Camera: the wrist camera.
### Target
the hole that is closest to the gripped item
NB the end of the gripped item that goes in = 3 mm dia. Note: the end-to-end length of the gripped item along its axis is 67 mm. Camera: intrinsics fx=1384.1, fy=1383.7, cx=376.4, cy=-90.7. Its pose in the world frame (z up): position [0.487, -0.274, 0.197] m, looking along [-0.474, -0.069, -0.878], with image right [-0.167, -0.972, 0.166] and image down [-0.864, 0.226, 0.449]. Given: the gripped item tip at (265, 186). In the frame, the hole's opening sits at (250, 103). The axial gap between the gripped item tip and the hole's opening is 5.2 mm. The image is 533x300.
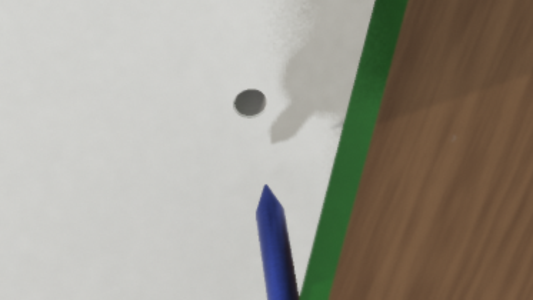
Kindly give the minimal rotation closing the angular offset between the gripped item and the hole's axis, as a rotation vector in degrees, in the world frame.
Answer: [0, 0, 0]
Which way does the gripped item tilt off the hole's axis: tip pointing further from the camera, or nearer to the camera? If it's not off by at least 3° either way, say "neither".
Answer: neither
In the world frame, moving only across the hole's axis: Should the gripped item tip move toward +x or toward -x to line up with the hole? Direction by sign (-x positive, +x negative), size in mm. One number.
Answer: -7.1
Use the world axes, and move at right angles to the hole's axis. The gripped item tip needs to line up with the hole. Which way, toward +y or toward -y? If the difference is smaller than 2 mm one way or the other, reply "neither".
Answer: neither
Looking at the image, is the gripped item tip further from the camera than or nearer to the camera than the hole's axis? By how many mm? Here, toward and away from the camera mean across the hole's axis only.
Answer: further, 7.1 mm
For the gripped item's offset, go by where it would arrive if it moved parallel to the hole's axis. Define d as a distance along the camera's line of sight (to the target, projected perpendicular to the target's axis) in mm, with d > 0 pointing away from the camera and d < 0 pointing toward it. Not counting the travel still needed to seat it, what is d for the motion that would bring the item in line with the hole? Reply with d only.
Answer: -7.1
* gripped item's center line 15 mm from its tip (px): (280, 284)
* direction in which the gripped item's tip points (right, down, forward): [-0.17, -0.45, 0.88]
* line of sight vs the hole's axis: 35°
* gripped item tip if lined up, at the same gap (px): (255, 132)
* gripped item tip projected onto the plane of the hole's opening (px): (261, 156)
